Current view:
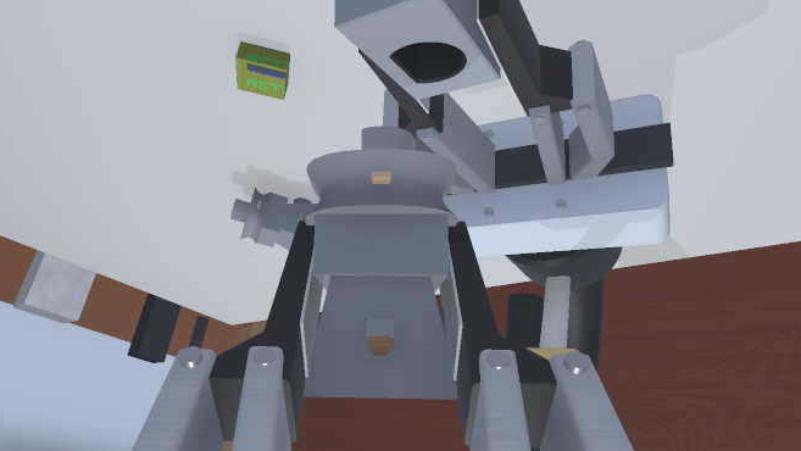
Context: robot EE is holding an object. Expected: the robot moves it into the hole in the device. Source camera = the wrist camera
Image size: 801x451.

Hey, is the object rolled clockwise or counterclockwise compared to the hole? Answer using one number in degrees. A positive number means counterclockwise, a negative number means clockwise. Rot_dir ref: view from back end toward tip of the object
-29

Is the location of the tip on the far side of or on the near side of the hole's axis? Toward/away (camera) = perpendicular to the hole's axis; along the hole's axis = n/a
far side
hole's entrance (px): (426, 64)
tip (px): (381, 139)
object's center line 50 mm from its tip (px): (380, 306)
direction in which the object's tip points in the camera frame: [0.01, -0.98, 0.18]
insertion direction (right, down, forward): [0.01, -0.98, 0.18]
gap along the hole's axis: 2.26 cm
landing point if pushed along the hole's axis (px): (381, 69)
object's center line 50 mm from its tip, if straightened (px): (380, 306)
